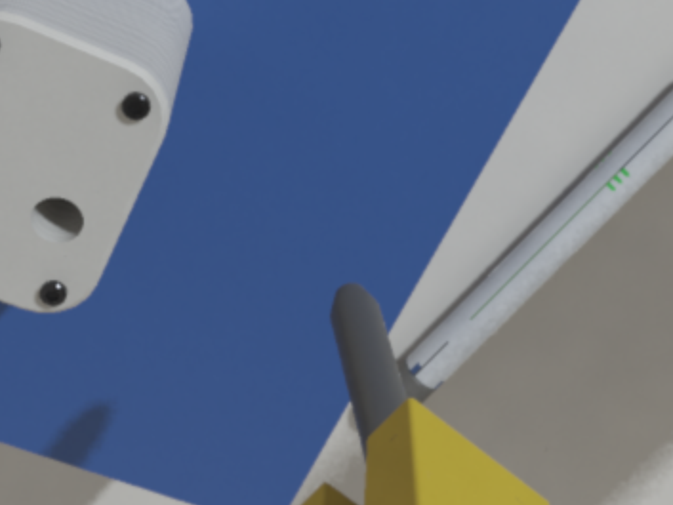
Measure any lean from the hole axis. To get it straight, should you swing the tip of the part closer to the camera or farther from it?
farther
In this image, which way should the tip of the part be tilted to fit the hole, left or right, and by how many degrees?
Right, 9 degrees
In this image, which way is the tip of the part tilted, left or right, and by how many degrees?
Left, 9 degrees
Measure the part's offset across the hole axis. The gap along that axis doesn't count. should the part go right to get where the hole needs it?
no
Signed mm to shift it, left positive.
44.1 mm
